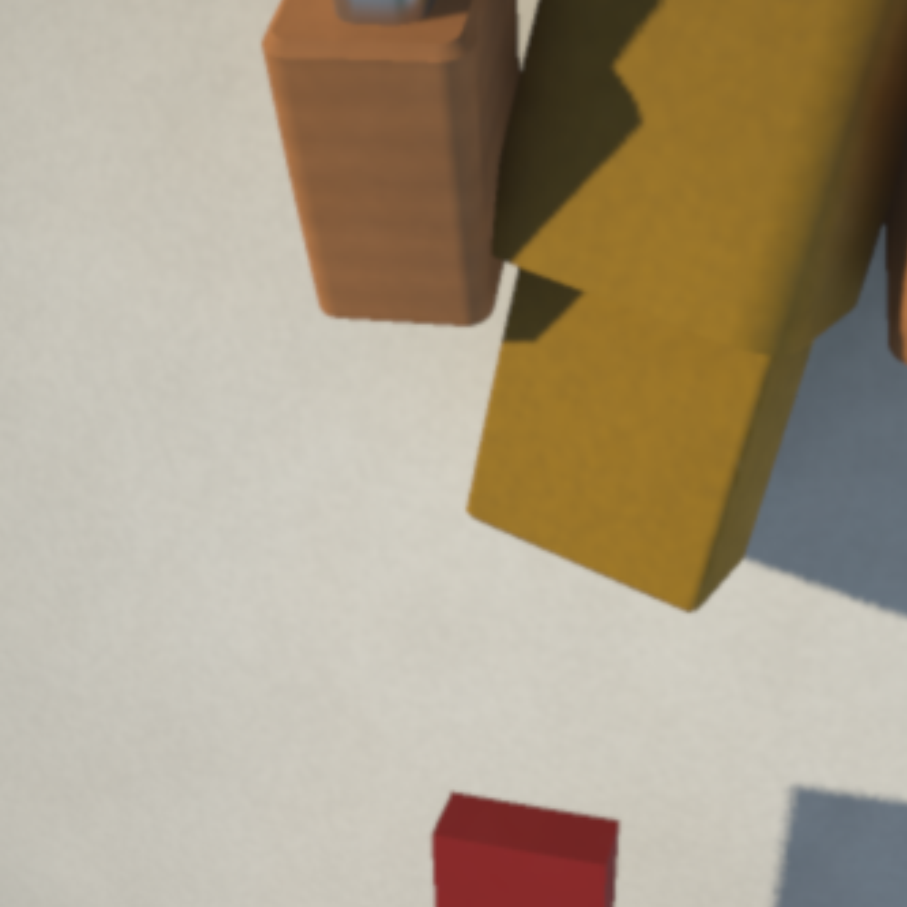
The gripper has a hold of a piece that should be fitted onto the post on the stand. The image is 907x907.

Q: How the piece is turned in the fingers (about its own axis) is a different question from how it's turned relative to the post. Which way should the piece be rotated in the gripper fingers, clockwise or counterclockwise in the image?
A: Counterclockwise
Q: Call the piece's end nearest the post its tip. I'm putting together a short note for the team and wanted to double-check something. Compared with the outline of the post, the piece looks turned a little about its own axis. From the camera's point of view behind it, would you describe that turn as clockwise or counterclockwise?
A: Clockwise
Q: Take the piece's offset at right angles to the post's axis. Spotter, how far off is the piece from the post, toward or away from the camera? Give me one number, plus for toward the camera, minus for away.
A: -8.8 mm
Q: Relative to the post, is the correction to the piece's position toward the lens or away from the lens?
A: Toward the lens
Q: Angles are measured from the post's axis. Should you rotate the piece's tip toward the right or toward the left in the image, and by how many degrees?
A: Toward the right, 10°
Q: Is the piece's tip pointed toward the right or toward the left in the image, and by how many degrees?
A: Toward the left, 10°
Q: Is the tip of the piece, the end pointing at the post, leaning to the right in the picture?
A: No
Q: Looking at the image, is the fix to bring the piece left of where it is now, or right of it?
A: The fix is to bring it left.
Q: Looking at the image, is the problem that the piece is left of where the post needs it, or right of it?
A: It's right of it.
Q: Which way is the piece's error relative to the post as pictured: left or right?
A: Right
